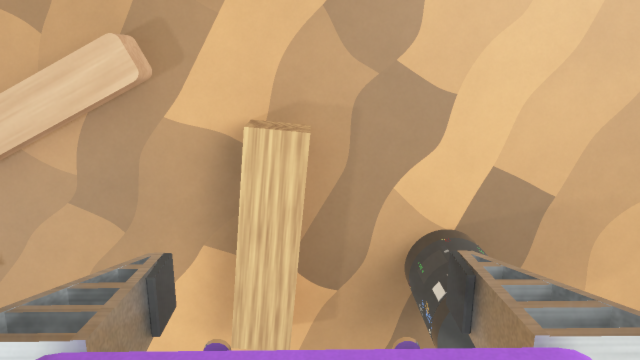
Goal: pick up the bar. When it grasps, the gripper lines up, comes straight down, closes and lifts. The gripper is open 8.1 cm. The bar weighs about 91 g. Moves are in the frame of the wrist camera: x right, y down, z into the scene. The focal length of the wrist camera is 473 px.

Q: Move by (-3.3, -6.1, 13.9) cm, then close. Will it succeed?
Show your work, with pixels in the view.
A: Open fingertips: (191, 127) and (329, 127)
Their height above the table: 0.6 cm
Way in: clear.
The fingers overlap it by 2.4 cm from their tips.
Width at the pads: 3.5 cm
Once gripped, the pads press on it head-on.
Weight: about 91 g
Center of mass: (270, 237), 6.5 cm horizontally from the middle of where it's gripped
The pads can hold that.
Answer: Yes
